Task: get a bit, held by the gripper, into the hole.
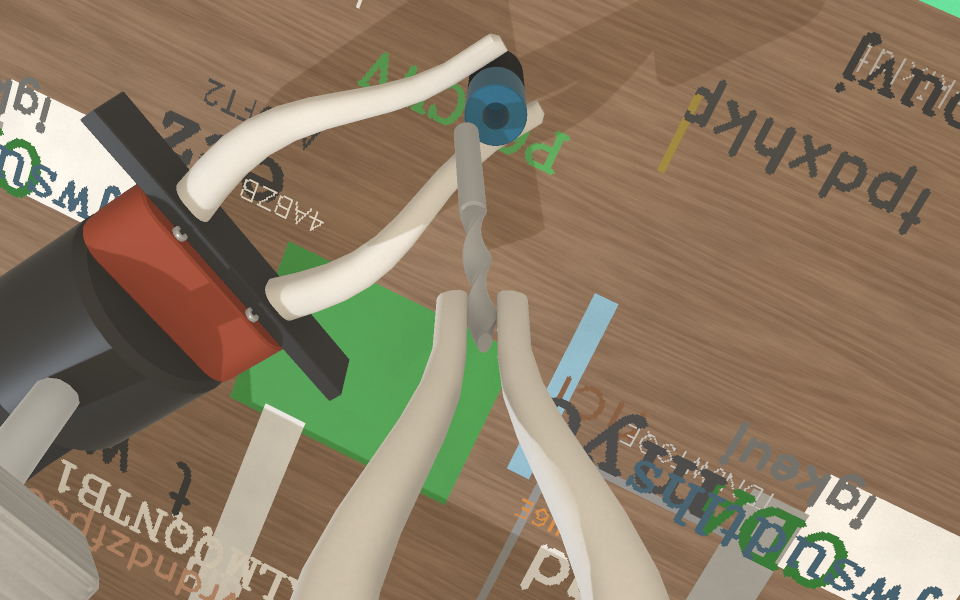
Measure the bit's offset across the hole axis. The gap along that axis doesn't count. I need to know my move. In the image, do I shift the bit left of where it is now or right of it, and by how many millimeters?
Right of it, 7.7 mm
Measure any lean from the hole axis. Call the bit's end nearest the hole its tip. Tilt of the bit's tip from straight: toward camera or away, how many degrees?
Toward, 18°
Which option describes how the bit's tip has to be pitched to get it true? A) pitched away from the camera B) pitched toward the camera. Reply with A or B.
A
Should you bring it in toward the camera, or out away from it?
In toward the camera
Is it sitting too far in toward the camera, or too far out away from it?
Too far out away from it
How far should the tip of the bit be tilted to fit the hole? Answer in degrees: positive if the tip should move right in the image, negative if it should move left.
+6°
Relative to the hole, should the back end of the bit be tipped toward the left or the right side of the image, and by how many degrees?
Toward the left side, 6 degrees
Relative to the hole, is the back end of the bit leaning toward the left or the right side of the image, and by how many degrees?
Toward the right side, 6 degrees
